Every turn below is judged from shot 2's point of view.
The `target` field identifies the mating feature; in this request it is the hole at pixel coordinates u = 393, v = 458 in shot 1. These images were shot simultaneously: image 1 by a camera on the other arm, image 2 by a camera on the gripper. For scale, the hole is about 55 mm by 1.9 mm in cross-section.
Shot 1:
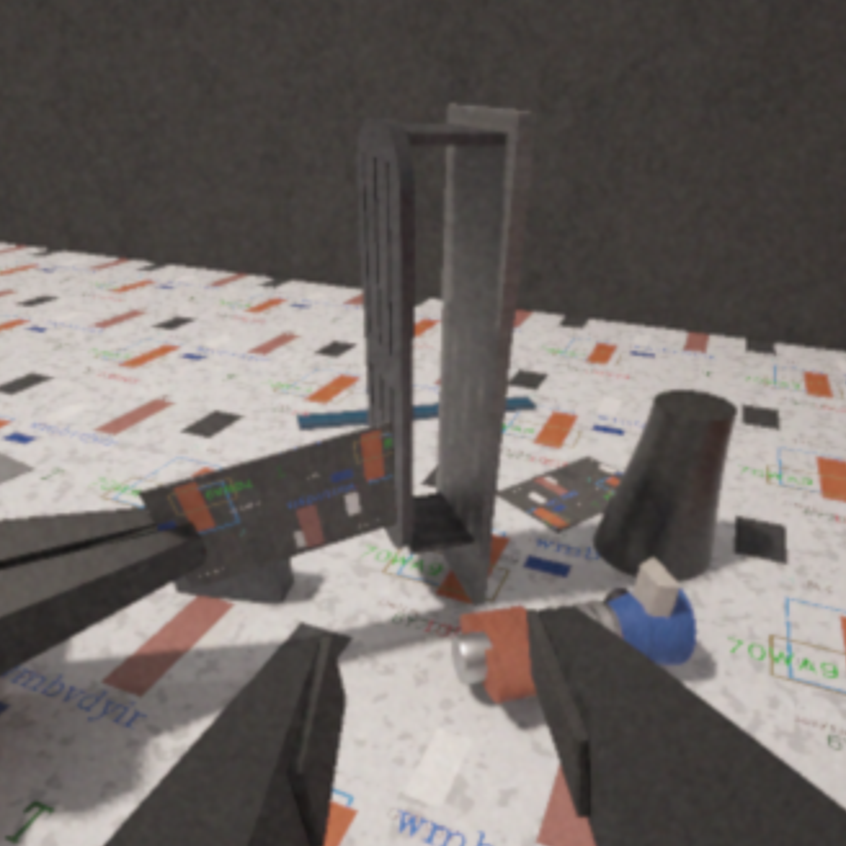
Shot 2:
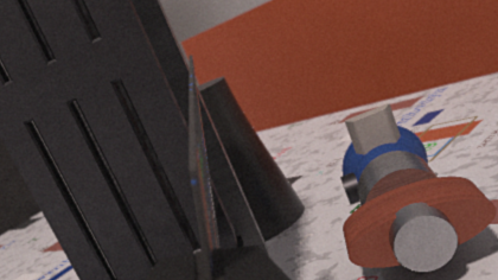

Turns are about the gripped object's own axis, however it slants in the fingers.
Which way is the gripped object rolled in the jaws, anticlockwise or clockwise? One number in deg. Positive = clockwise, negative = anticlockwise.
0.0
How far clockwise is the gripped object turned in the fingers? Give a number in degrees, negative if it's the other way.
0.0
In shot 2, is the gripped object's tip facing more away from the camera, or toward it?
Away
